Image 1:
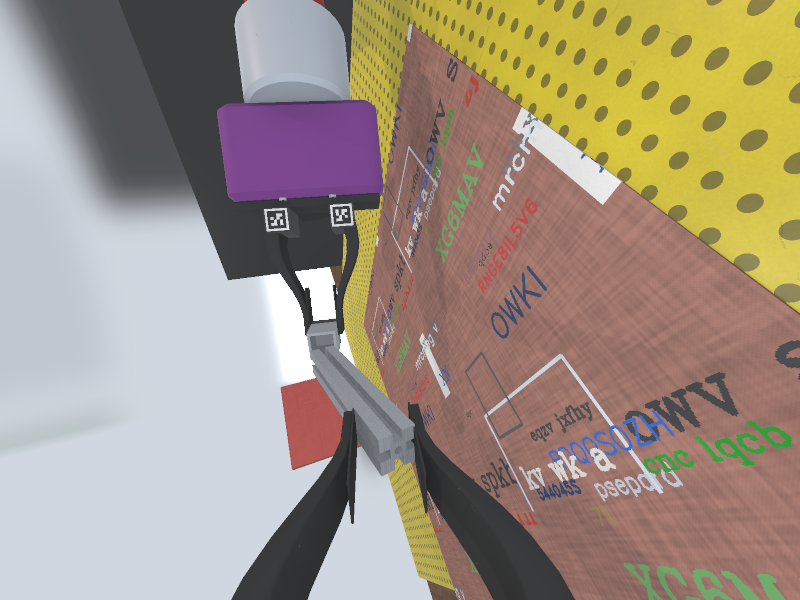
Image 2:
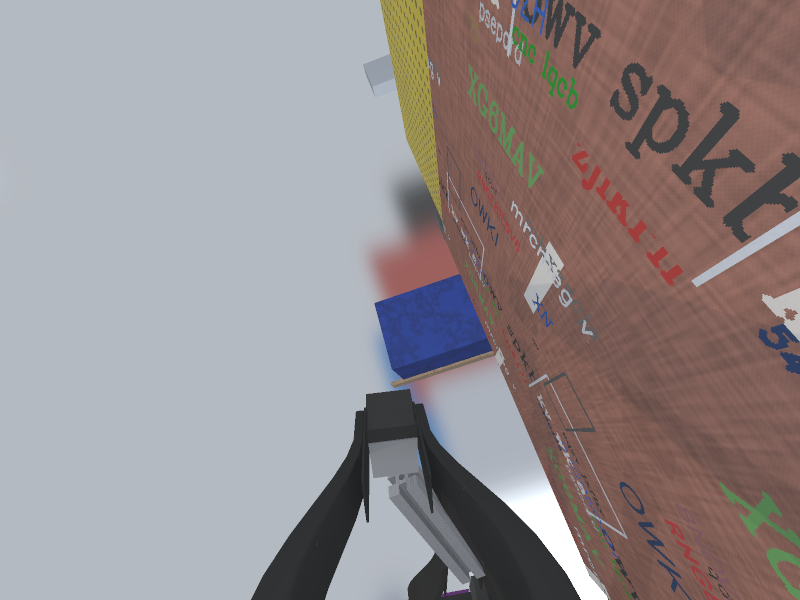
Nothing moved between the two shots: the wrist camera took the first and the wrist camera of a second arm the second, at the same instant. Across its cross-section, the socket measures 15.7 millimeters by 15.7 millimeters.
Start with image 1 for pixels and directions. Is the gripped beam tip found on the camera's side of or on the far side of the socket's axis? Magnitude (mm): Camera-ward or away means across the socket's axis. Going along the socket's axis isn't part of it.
0.5 mm to the far side
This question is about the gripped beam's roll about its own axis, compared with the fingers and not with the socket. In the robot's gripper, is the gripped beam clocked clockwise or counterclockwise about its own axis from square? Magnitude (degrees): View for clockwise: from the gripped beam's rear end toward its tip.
0°
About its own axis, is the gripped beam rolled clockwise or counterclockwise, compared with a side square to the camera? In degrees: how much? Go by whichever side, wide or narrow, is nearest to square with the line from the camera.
28° clockwise
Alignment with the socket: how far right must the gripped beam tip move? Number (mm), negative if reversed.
-3.0
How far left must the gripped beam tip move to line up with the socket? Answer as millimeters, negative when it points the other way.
+3.0
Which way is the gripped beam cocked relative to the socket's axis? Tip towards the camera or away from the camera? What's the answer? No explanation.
Away
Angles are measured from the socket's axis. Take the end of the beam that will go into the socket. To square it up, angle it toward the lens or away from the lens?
Toward the lens
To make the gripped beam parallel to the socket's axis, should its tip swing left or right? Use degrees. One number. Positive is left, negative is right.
-20
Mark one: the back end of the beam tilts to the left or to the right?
right
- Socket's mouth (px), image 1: [322, 345]
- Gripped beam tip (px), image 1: [323, 359]
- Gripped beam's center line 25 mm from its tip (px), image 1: [335, 373]
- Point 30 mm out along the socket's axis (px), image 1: [316, 365]
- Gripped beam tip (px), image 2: [401, 476]
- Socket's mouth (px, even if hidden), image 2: [394, 454]
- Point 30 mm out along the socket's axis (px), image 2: [398, 495]
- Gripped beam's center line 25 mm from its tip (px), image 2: [422, 503]
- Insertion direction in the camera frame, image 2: [-0.06, -0.90, -0.44]
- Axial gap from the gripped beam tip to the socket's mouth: 18.5 mm
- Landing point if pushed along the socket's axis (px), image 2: [399, 450]
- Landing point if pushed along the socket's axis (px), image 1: [326, 347]
